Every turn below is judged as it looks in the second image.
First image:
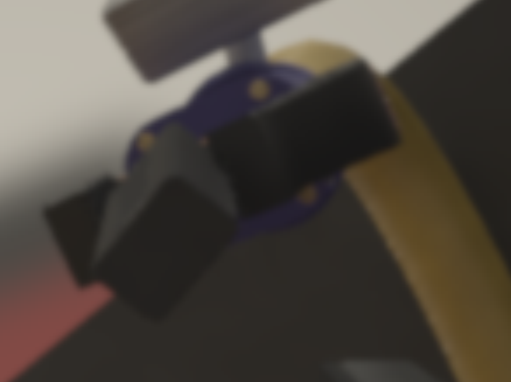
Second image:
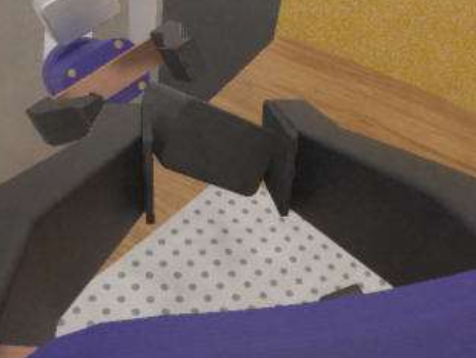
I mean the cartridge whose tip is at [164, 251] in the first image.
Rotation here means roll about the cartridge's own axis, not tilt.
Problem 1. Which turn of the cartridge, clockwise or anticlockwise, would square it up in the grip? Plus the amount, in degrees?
24 degrees anticlockwise
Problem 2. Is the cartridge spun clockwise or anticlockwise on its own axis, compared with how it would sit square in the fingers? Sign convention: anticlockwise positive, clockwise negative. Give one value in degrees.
-24
